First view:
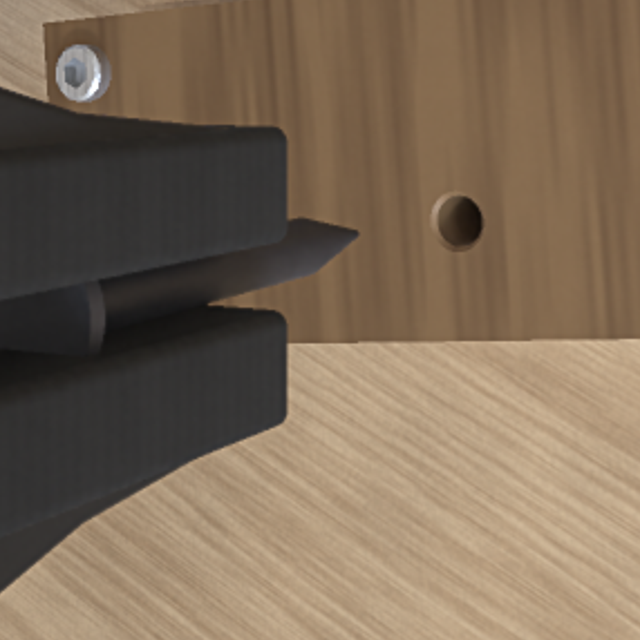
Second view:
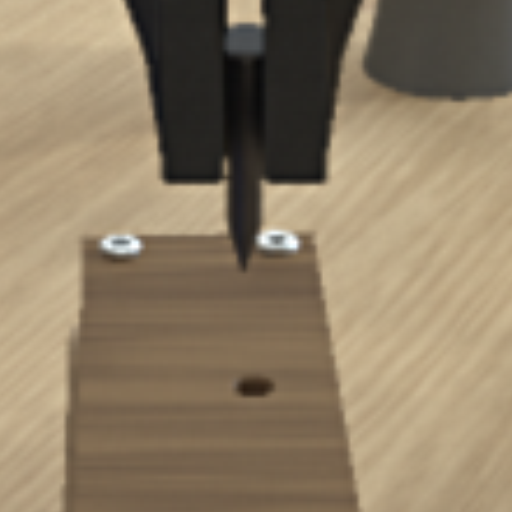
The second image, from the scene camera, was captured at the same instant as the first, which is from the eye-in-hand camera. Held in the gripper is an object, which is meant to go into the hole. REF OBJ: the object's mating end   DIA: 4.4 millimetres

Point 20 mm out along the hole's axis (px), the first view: (318,253)
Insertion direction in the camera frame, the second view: [0.06, 0.91, 0.42]
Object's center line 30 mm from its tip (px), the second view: (246,48)
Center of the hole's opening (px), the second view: (252,386)
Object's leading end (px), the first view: (355,233)
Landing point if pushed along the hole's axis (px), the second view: (244,383)
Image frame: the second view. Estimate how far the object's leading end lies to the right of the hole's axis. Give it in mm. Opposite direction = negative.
-1.0
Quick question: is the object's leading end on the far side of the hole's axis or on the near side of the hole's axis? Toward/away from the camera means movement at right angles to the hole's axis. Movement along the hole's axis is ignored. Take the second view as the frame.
Far side
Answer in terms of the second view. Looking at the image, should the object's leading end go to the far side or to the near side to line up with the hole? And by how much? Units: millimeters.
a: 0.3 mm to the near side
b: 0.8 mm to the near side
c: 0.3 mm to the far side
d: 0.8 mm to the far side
b
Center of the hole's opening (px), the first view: (457,221)
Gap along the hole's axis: 16.3 mm
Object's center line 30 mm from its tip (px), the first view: (43,310)
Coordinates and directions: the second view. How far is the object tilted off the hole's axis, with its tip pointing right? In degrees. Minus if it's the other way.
-1
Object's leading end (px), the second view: (243,269)
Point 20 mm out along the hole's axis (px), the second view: (252,246)
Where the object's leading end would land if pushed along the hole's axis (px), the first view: (464,210)
